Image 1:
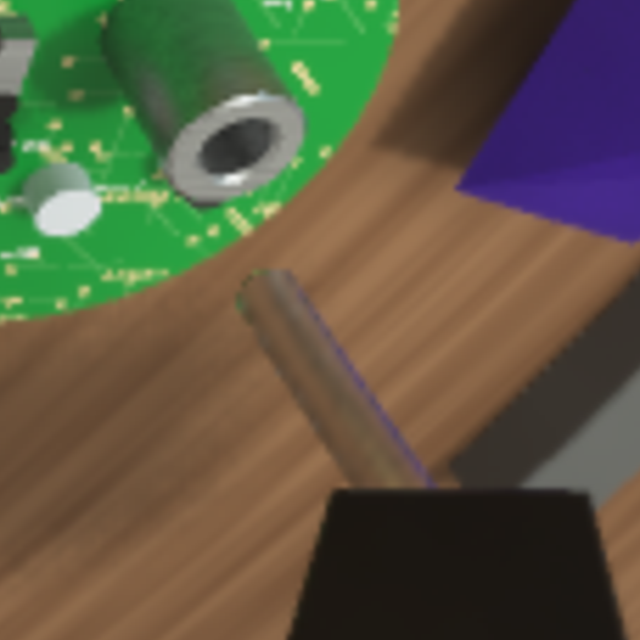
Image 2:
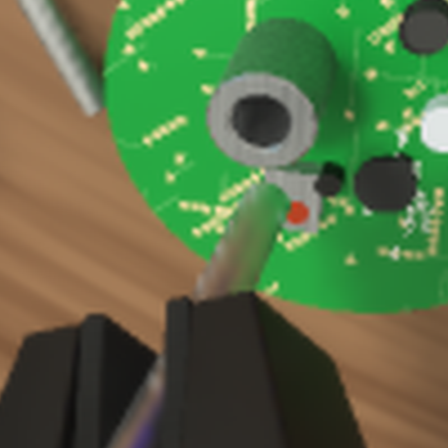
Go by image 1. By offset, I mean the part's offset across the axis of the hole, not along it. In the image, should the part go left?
No
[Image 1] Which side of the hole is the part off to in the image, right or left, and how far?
Left, 3.8 mm
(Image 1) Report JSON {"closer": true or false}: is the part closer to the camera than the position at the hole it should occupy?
{"closer": false}
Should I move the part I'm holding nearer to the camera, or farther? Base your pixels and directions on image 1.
I should move it nearer.
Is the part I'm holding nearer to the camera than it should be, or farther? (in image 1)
It's farther than it should be.
